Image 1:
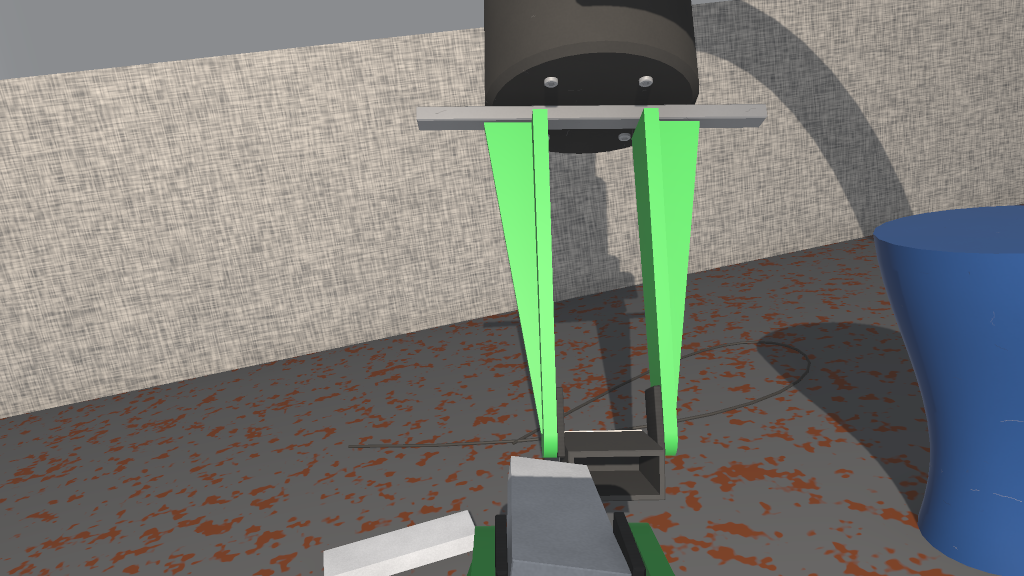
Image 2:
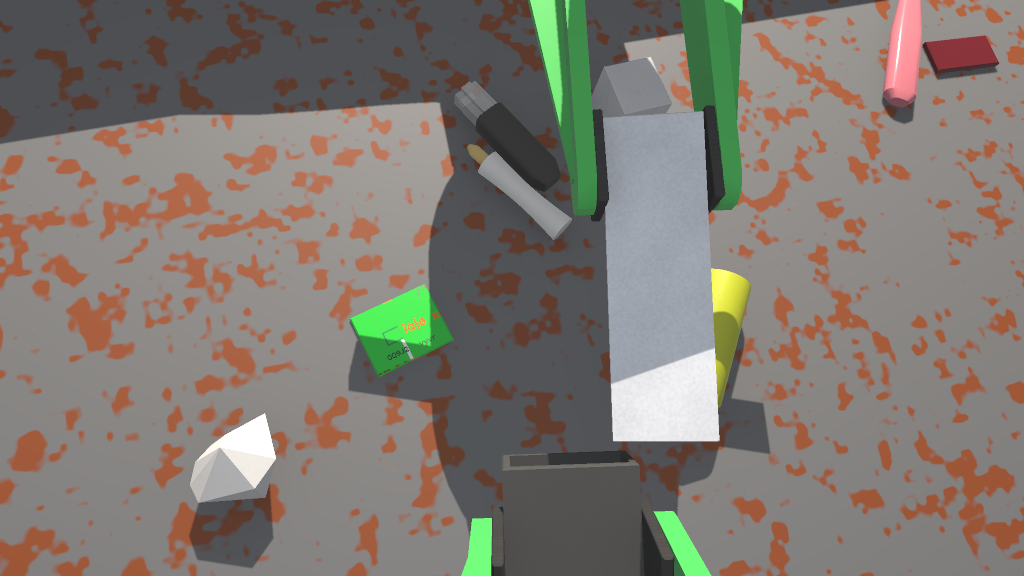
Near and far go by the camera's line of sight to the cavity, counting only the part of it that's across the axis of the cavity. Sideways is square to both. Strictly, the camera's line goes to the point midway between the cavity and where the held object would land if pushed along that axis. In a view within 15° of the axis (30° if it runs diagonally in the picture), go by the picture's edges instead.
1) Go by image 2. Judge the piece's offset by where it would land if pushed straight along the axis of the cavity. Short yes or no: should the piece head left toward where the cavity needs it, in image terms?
Yes

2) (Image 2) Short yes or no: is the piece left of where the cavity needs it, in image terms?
No

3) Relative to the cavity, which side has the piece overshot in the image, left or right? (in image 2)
Right

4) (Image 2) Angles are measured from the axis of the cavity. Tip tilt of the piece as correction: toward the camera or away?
As correction, the tip should be tilted 3° away from the camera.
